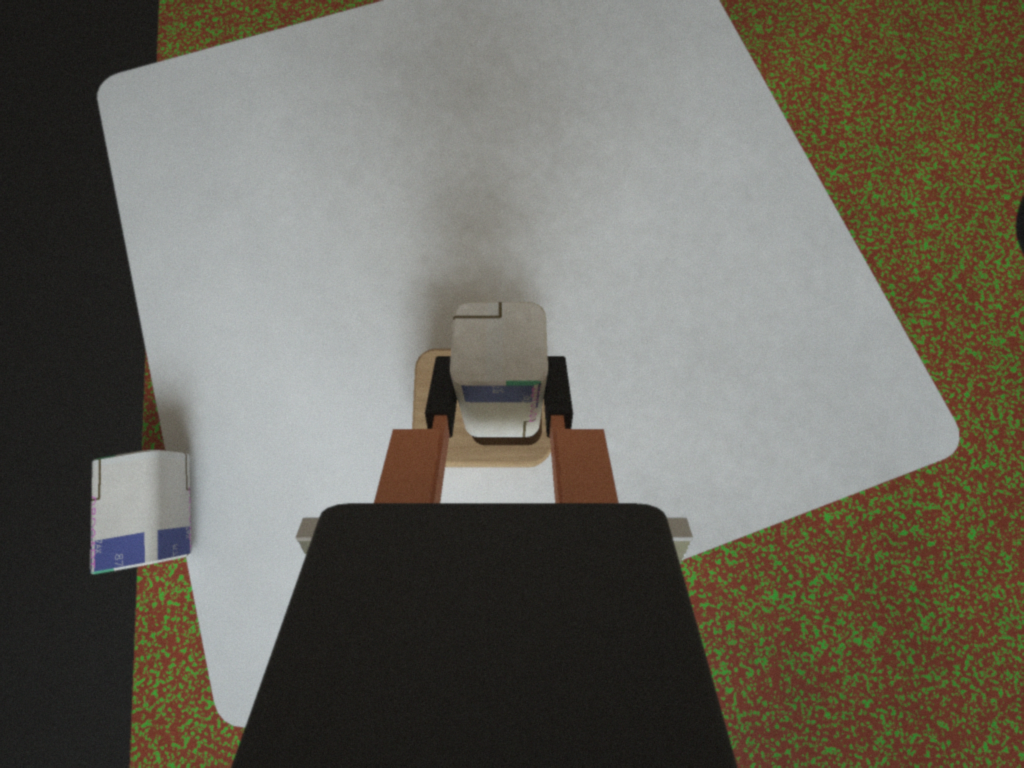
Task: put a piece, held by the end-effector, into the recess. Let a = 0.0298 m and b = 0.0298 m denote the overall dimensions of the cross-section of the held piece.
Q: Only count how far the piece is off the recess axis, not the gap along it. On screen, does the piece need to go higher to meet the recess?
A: Yes
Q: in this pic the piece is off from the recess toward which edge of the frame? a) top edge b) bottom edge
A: b
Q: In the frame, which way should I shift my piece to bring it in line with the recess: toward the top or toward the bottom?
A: top
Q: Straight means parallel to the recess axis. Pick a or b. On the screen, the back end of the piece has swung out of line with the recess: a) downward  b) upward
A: b
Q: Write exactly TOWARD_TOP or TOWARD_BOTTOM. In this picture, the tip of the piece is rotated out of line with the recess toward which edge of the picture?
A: TOWARD_BOTTOM
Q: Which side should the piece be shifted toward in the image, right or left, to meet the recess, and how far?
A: Right, 1 mm
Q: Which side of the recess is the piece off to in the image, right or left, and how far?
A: Left, 1 mm
